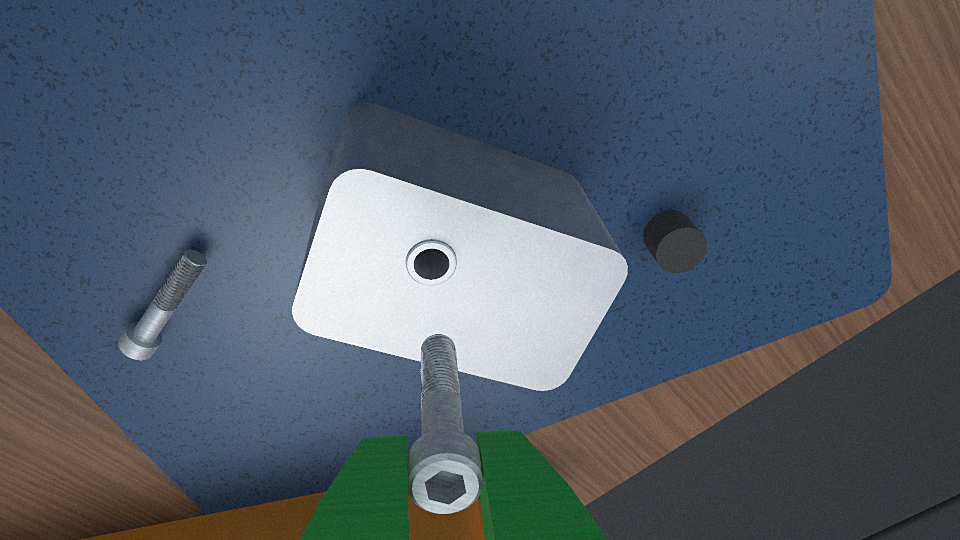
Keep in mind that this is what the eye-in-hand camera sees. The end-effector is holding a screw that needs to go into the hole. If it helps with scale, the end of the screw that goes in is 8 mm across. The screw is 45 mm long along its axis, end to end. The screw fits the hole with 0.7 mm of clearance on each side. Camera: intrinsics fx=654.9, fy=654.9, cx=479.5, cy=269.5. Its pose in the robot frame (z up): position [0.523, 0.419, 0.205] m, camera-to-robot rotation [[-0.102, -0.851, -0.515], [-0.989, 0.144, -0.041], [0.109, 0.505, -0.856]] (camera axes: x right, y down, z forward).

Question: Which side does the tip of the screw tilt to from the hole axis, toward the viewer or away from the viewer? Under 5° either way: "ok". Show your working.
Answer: If it were straight, the screw would be seen about 37° from end-on
It's seen about 29° from end-on
Its tail end leans 37 - 29 = 8° toward the viewer, so its tip points away from the viewer
Answer: away

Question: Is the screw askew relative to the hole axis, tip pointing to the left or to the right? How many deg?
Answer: right, 1°

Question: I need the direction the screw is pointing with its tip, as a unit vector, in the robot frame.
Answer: [-0.14, -0.01, -0.99]

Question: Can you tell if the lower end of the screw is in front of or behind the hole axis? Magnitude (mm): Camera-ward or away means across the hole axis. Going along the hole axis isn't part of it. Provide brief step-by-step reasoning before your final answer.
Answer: Tip at [438, 348], hole at [431, 264]
Gap along the axis ≈ 29.8 mm
Pushed straight in, it lands at [432, 280]
Its miss has a component of 15.7 px away from the viewer
Scale that way ≈ 3.27 px/mm
Offset = 15.7 / 3.27 = 4.8 mm
Answer: behind, 4.8 mm

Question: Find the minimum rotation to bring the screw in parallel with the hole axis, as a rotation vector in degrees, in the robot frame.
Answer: [1, -8, 0]

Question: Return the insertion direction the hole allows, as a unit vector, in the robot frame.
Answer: [0.00, 0.00, -1.00]
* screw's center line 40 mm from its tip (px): [444, 465]
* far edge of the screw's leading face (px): [439, 363]
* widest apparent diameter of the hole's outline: 36 px
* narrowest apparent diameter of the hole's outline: 31 px
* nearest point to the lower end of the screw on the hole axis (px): [437, 331]
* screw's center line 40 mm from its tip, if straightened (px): [450, 488]
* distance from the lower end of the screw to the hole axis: 4.8 mm
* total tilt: 8°
